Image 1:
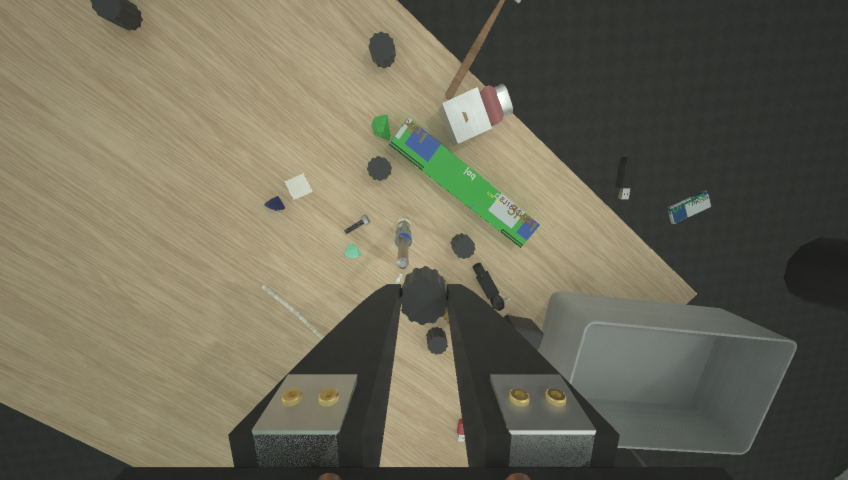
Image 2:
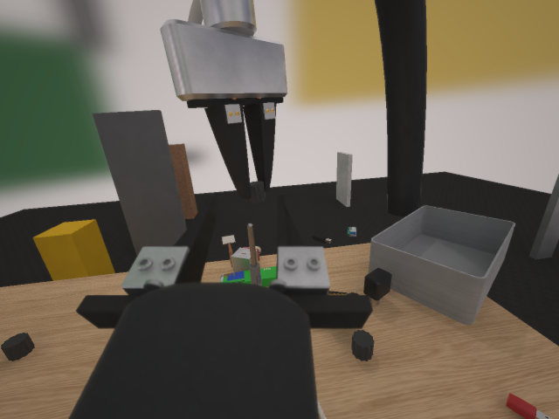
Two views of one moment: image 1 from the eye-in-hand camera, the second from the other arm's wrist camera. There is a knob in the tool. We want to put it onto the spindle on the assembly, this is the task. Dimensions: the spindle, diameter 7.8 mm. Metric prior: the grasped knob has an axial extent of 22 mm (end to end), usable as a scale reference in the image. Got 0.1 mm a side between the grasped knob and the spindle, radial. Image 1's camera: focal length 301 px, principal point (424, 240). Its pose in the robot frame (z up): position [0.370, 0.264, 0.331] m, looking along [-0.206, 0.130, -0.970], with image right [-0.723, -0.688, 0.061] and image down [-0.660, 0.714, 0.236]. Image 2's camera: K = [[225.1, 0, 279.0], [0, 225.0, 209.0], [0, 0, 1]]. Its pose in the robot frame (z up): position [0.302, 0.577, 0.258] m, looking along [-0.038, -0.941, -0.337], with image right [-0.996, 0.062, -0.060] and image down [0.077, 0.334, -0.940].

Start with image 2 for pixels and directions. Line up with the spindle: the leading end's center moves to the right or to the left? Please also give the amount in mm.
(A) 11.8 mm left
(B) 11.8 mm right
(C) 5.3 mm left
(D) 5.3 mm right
A
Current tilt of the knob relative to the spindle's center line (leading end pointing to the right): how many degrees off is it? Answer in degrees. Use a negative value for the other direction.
5
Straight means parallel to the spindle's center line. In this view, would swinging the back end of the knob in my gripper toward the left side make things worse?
Yes
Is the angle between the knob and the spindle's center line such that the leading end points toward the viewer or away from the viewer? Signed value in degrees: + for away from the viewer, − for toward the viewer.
0
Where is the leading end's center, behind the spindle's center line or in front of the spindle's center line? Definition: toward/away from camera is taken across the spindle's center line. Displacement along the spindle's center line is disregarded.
Behind
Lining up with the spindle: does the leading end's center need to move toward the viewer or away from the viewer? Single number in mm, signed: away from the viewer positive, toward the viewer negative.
-4.5
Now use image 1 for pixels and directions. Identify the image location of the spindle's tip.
(402, 264)
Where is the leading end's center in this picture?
(424, 287)
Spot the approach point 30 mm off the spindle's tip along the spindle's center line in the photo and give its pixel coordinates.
(402, 281)
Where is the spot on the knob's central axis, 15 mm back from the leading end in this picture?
(423, 296)
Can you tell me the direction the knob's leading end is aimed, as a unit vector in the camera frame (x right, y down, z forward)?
[0.01, -0.18, 0.98]
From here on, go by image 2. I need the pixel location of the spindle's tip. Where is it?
(249, 224)
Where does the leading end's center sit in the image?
(256, 200)
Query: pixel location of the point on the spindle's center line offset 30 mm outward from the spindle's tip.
(247, 201)
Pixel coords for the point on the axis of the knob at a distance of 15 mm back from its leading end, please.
(254, 188)
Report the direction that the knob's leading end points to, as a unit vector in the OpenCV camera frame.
[0.14, 0.93, 0.35]
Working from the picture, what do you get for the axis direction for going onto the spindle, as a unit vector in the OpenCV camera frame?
[0.06, 0.94, 0.34]
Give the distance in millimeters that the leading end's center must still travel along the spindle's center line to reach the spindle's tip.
29.5 mm
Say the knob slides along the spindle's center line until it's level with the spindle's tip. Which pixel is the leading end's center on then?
(258, 221)
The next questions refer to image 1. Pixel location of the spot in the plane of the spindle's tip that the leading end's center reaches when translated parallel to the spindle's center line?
(421, 269)
